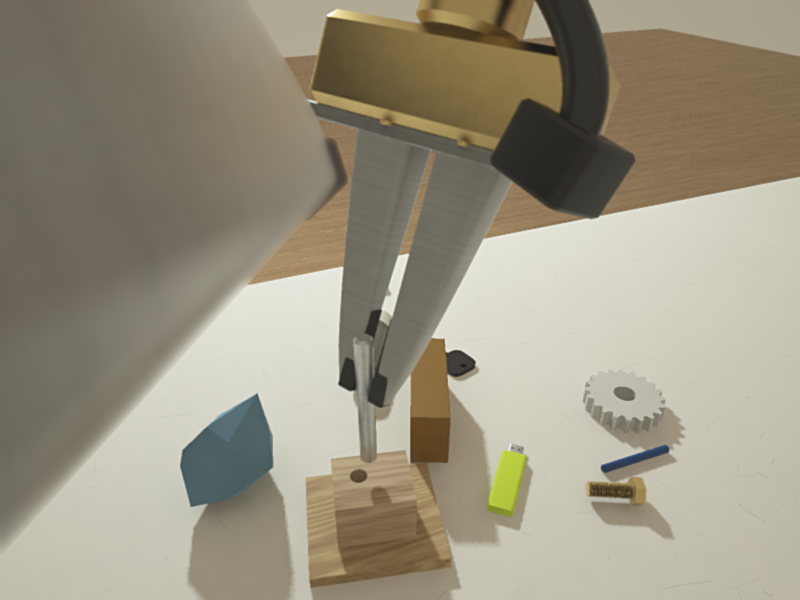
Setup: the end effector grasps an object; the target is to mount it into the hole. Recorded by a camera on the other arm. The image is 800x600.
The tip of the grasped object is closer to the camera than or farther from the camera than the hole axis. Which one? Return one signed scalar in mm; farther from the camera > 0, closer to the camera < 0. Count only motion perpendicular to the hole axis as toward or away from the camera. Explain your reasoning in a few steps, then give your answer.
Lower end at (368, 458), hole at (358, 475)
Gap along the axis ≈ 7.7 mm
Pushed straight in, it lands at (369, 470)
Its miss has a component of 5.0 px farther from the camera
Scale that way ≈ 1.68 px/mm
Offset = 5.0 / 1.68 = 3.0 mm
=> 3.0
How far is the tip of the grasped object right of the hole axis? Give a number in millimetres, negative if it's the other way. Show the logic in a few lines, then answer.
Lower end at (368, 458), hole at (358, 475)
Gap along the axis ≈ 7.7 mm
Pushed straight in, it lands at (369, 470)
Its miss has a component of 10.8 px right
Scale that way ≈ 2.18 px/mm
Offset = 10.8 / 2.18 = 5.0 mm
=> 5.0
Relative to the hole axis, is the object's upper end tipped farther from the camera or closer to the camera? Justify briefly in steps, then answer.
Lower end at (368, 458)
50 mm back along its center line: (364, 370)
If it were straight, that would be at (365, 372)
The difference has a component of 2.1 px farther from the camera
At about 1.54 px/mm, that's 2.1 / 1.54 = 1.4 mm
Its upper end leans asin(1.4 / 50) = 2° that way, so its lower end points closer to the camera
=> farther
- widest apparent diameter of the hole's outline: 18 px
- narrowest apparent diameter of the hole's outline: 14 px
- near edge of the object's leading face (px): (369, 463)
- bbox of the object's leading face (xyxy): [362, 454, 374, 463]
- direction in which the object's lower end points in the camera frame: [0.01, 0.86, 0.51]
